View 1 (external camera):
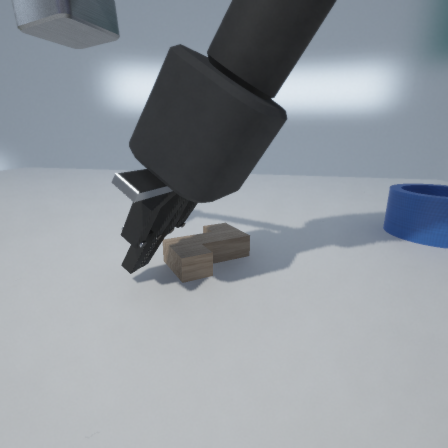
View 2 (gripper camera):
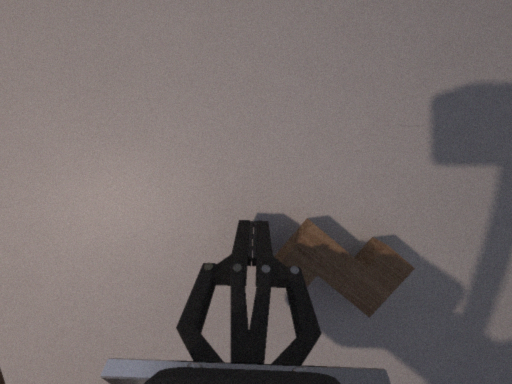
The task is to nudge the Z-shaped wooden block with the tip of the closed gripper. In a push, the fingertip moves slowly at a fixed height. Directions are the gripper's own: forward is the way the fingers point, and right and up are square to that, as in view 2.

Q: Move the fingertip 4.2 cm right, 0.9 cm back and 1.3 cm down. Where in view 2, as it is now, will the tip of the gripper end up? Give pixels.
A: (313, 250)

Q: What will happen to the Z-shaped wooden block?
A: It slides along with almost no turn.
